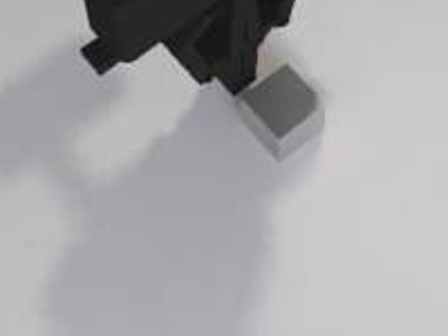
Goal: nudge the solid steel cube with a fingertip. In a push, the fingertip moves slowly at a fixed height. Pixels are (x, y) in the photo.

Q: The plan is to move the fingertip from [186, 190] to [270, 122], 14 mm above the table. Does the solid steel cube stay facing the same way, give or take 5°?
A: Yes
